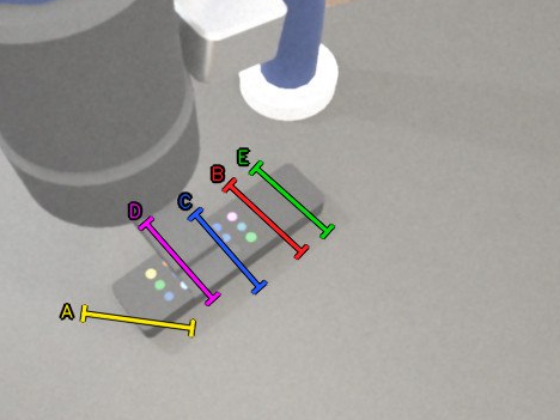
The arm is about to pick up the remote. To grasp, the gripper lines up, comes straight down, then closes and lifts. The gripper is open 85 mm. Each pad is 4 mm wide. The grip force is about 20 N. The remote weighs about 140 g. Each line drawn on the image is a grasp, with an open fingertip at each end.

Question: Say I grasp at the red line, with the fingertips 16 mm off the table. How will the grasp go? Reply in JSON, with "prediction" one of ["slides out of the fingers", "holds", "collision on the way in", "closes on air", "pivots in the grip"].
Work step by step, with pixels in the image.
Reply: Open fingertips: (229, 185) and (301, 252)
Way in: clear.
The fingers overlap it by 4 mm from their tips.
Width at the pads: 48 mm
Once gripped, the pads press on it about 5° from head-on.
Weight: about 140 g
Center of mass: (222, 246), 41 mm horizontally from the middle of where it's gripped
The pads can hold that.
Answer: {"prediction": "holds"}
